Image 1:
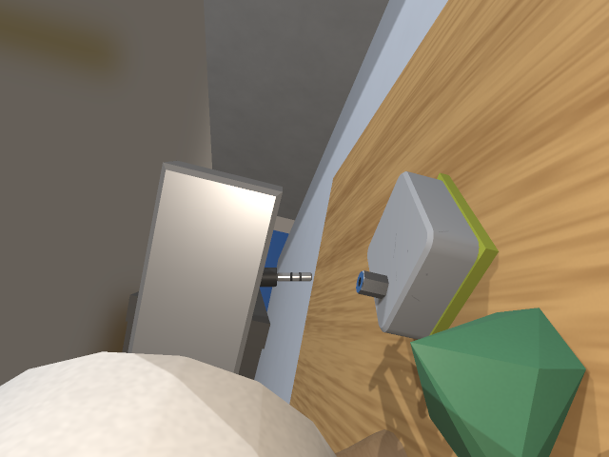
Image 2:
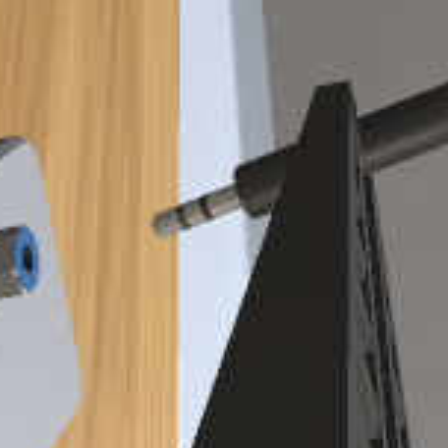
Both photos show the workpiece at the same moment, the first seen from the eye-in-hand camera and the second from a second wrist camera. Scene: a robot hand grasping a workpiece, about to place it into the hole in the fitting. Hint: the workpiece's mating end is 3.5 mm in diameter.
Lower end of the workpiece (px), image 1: (311, 276)
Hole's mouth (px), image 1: (359, 281)
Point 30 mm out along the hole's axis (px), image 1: (287, 265)
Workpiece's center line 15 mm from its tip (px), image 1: (274, 277)
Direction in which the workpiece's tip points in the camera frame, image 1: [1.00, 0.00, 0.06]
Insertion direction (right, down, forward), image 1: [0.97, 0.23, 0.11]
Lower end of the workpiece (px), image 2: (156, 227)
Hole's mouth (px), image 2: (27, 258)
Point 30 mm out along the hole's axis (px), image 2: (233, 223)
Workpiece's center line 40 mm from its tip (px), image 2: (420, 123)
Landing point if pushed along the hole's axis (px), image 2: (20, 251)
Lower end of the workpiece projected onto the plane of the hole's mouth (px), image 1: (358, 287)
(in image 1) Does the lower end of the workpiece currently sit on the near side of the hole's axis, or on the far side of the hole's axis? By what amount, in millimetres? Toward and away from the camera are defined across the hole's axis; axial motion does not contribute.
Near side, 0.2 mm
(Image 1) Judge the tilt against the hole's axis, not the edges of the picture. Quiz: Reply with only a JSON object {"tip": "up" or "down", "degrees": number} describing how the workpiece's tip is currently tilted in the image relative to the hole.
{"tip": "up", "degrees": 12.9}
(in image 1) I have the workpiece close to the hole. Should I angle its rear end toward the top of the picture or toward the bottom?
Top
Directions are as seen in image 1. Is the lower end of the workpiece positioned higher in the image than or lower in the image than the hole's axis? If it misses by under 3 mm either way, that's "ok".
ok
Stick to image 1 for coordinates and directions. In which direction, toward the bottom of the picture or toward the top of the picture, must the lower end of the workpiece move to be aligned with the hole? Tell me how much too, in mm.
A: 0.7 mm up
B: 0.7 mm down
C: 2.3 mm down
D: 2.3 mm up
D
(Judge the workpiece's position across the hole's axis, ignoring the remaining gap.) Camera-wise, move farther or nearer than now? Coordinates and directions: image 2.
Farther
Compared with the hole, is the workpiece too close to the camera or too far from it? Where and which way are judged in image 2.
Too close
